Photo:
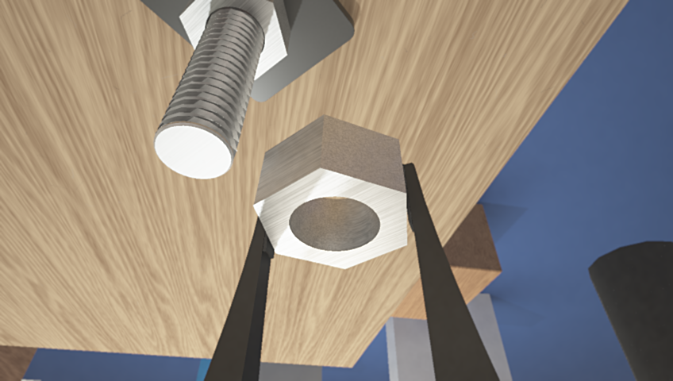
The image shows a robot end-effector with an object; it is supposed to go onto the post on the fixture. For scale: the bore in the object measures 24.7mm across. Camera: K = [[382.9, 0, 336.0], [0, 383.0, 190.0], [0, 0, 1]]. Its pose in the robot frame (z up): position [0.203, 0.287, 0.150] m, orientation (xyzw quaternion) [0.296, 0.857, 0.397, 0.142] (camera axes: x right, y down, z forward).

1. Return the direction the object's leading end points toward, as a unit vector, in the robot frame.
[0.01, 0.04, -1.00]
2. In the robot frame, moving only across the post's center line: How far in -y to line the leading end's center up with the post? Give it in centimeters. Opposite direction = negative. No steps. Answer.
3.08
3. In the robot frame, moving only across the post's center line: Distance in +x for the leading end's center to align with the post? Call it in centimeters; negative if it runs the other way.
2.99
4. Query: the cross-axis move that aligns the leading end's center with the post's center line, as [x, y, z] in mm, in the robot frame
[29.9, -30.8, 0.0]
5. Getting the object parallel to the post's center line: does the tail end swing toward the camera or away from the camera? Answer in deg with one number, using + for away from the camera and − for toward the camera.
1.7
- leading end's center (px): (336, 172)
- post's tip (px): (193, 154)
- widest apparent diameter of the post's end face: 78 px
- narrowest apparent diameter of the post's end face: 49 px
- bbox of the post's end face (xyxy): [155, 126, 230, 178]
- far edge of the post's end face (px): (194, 177)
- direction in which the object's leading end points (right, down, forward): [0.02, -0.74, 0.67]
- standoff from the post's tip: 0.19 cm
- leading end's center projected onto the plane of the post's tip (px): (336, 167)
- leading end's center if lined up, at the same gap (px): (192, 158)
